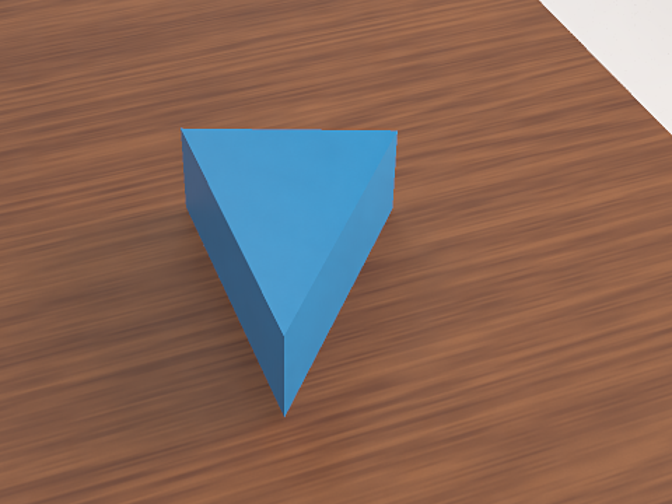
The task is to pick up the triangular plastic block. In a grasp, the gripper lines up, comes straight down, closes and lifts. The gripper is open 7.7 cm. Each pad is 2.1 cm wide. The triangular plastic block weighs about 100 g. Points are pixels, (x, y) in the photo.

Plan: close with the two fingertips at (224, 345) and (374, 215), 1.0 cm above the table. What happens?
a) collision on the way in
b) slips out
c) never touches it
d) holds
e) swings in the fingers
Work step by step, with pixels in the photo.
Way in: a finger hits the triangular plastic block at (357, 140).
Answer: a
